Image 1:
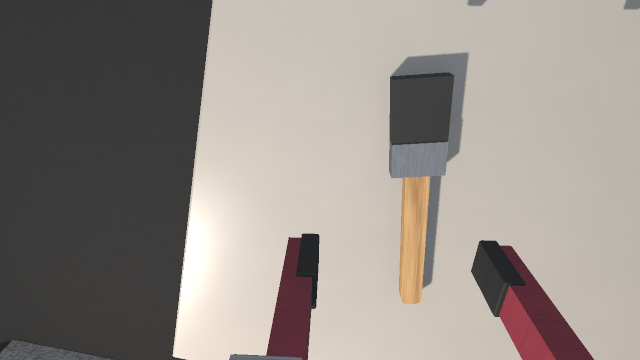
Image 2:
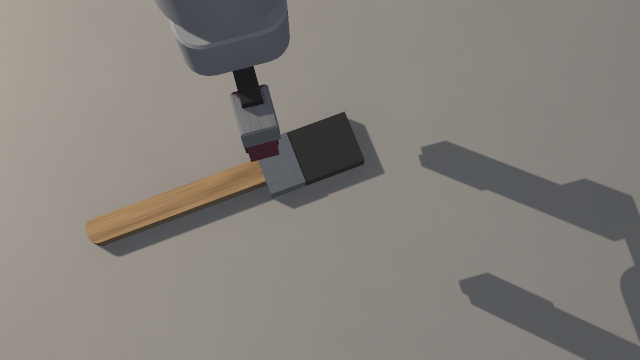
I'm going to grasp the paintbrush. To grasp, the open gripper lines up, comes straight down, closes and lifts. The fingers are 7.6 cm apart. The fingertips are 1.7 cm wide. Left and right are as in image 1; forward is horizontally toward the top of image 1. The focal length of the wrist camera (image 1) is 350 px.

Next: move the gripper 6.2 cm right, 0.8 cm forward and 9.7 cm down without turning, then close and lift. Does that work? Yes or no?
No

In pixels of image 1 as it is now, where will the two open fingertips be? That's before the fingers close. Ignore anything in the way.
(409, 158) and (516, 162)

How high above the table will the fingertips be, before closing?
1.0 cm

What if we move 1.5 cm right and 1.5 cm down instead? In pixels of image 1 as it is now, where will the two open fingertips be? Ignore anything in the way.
(349, 232) and (493, 237)

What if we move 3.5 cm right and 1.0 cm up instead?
(393, 264) and (559, 271)

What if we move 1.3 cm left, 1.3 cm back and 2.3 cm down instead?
(297, 242) and (432, 248)

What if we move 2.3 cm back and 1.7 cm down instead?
(320, 263) and (455, 269)
